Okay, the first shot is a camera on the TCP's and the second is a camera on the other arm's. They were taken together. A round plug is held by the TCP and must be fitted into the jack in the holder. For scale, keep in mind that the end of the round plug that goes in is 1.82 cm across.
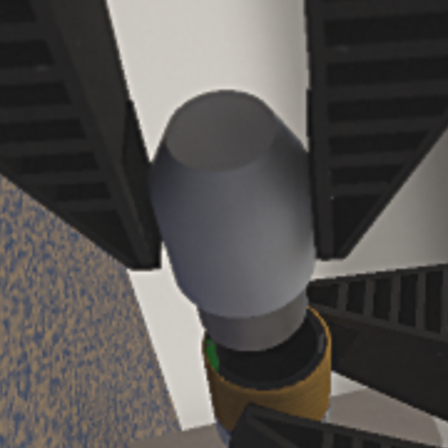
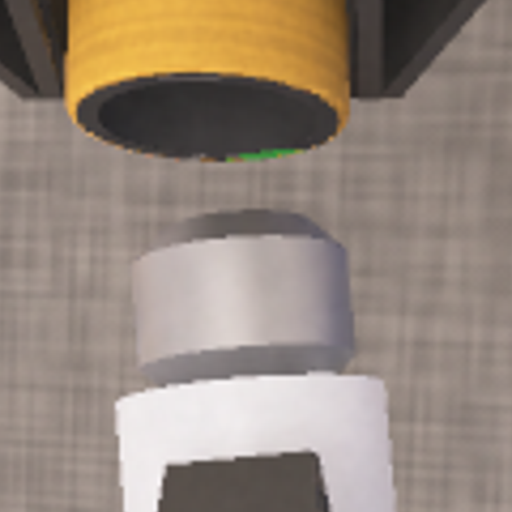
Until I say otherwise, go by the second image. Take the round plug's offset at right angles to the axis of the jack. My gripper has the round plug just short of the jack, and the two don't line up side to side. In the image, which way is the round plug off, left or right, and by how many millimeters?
Right, 2.4 mm
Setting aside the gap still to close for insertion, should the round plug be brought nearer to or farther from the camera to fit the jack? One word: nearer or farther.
nearer
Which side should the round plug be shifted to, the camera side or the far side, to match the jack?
The camera side, 0.9 mm.
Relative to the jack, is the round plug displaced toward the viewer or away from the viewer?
Away from the viewer
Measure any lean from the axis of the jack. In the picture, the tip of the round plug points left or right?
left
